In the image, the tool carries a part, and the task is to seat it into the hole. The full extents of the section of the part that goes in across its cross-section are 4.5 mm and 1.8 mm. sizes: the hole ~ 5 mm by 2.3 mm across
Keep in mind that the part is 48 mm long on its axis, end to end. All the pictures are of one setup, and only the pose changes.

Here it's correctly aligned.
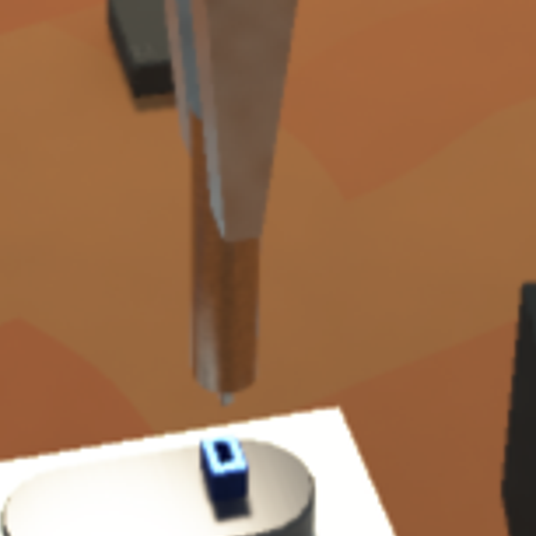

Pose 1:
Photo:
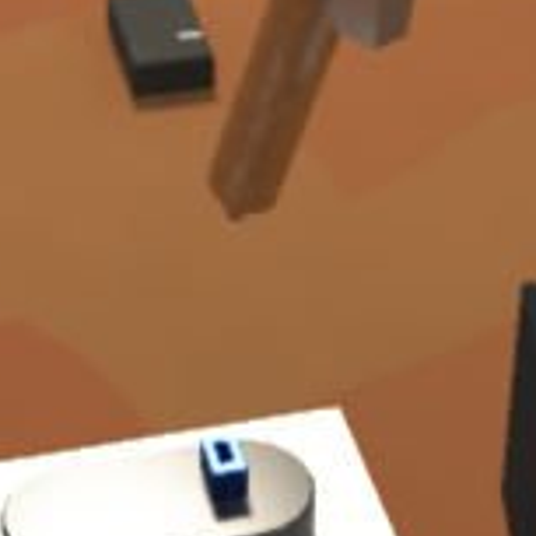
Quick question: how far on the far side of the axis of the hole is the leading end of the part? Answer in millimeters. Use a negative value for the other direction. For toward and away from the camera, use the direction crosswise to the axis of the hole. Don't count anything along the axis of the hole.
-2.9

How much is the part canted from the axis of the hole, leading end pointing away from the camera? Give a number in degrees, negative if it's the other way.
7
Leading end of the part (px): (232, 212)
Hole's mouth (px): (224, 451)
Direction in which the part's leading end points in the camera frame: [-0.25, 0.64, 0.73]
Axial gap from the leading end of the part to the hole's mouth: 44.5 mm

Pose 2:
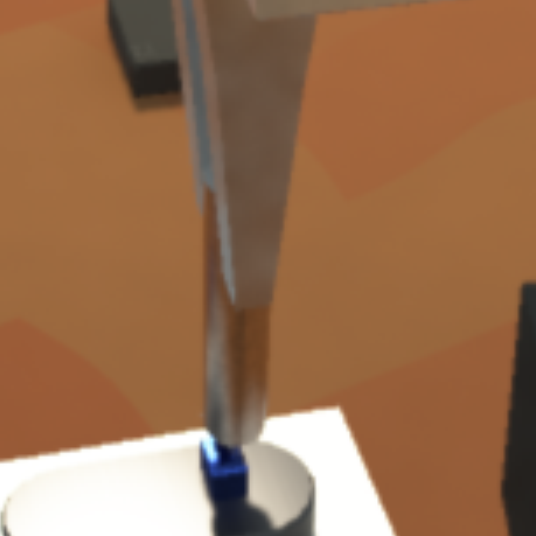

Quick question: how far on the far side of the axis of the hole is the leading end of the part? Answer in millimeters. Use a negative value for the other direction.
0.2

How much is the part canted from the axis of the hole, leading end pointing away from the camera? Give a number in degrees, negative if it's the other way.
2
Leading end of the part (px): (233, 444)
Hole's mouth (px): (224, 451)
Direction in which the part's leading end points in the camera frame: [0.00, 0.72, 0.70]
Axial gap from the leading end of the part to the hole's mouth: 1.2 mm

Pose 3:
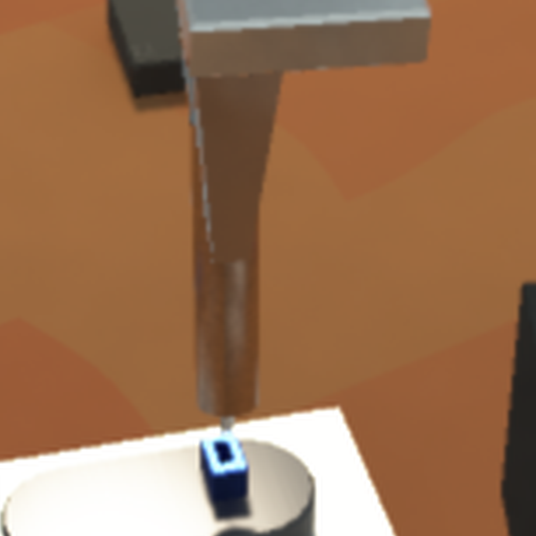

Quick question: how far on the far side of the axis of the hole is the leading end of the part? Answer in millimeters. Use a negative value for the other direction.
-1.5

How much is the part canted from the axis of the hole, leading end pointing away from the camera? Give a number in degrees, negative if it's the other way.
-7
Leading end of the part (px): (228, 425)
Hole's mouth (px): (224, 451)
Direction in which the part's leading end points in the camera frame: [0.02, 0.82, 0.57]
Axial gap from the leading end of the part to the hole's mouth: 6.5 mm

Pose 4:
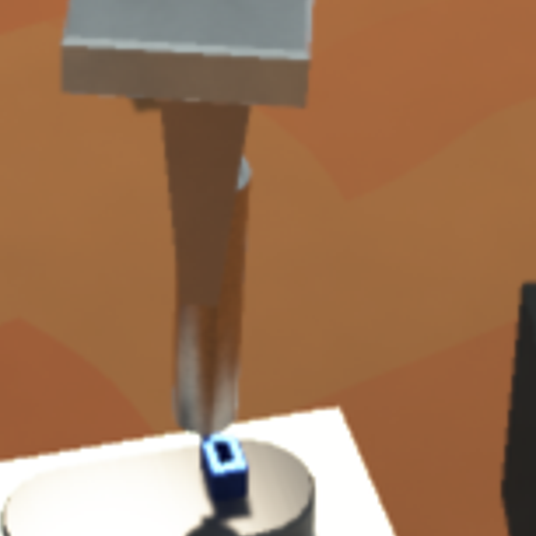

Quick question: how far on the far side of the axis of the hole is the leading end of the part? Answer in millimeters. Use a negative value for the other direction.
-0.9

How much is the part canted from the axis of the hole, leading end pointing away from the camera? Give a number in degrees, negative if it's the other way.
4
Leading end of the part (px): (203, 433)
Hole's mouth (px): (224, 451)
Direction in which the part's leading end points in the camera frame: [-0.02, 0.69, 0.72]
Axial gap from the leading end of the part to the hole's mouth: 4.3 mm

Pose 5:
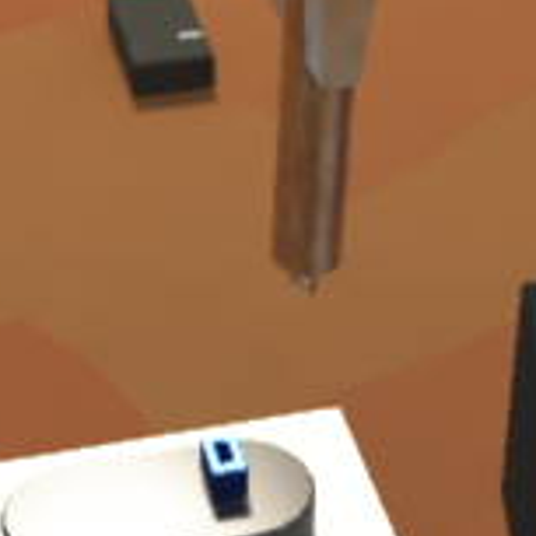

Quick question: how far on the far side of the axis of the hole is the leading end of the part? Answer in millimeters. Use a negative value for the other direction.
3.4

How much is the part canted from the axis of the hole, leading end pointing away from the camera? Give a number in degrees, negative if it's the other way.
-6
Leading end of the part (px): (304, 286)
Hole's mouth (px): (224, 451)
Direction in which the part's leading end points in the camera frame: [-0.02, 0.81, 0.59]
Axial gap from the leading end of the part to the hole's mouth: 27.8 mm

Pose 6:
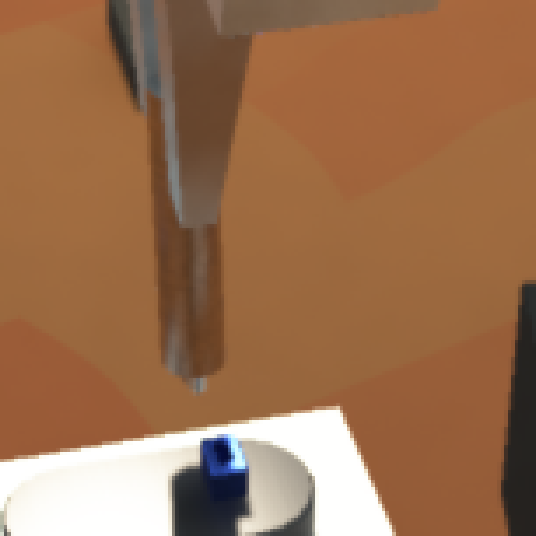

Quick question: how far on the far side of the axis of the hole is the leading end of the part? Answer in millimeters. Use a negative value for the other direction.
9.3

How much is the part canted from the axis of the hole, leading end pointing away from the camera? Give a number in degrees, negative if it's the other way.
-7
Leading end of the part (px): (194, 385)
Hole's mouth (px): (224, 451)
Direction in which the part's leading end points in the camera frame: [0.04, 0.82, 0.58]
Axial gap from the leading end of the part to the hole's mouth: 4.4 mm
